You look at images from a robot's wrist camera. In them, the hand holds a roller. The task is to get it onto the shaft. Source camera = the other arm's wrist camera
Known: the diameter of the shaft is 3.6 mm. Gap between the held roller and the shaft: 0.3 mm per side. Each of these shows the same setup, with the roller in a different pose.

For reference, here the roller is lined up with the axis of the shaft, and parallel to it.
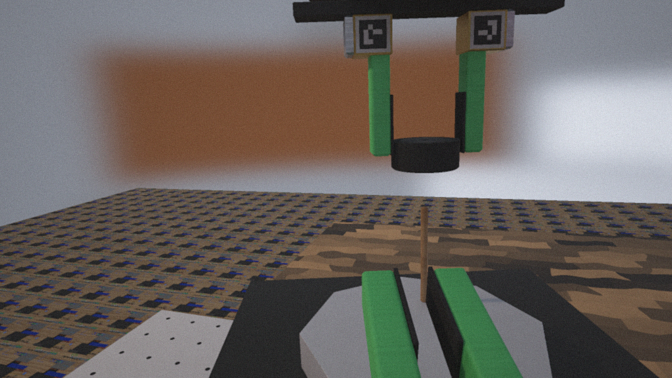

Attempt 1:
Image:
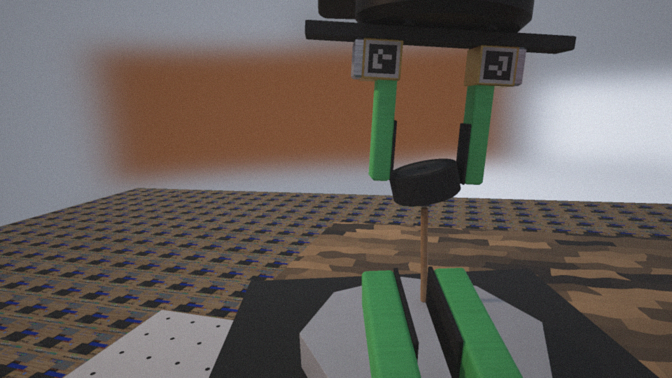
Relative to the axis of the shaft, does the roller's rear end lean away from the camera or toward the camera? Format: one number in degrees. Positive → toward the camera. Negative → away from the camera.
4
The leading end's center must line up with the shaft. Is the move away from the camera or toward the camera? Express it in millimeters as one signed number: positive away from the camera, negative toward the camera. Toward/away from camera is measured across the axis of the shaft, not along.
3.7
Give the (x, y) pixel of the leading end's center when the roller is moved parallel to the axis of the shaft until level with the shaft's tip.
(426, 209)

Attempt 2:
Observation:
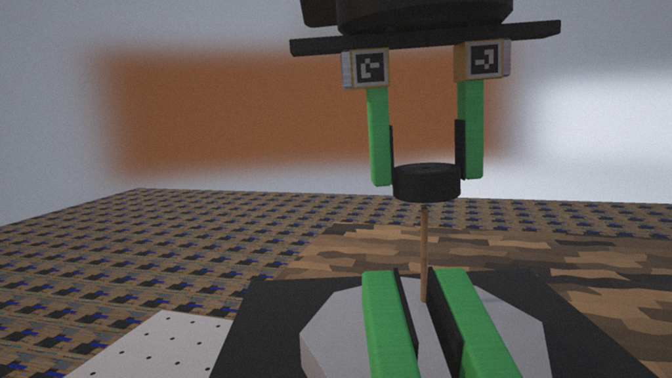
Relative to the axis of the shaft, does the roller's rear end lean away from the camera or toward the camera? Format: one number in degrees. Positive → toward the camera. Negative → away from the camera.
0
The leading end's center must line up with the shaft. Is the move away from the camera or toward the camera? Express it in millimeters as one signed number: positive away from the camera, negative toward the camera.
2.2
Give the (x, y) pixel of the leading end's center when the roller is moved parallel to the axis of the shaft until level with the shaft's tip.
(426, 208)

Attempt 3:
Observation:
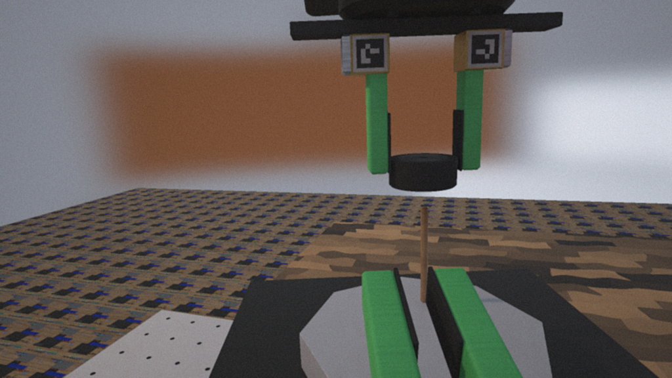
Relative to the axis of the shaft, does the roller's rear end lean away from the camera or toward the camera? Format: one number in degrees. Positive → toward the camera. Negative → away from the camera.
0
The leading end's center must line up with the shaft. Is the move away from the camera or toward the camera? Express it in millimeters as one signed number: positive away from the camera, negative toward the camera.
2.5
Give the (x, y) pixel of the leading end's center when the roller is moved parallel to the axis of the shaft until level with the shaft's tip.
(422, 208)

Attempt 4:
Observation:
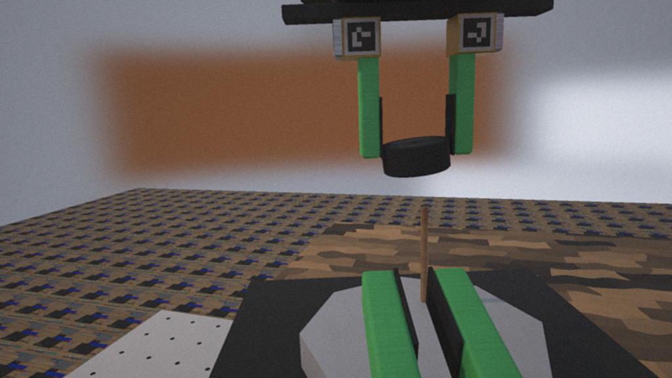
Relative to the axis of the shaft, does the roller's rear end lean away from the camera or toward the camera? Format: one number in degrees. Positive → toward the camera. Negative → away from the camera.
3
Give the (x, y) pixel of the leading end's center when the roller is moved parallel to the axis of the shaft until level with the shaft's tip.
(416, 207)
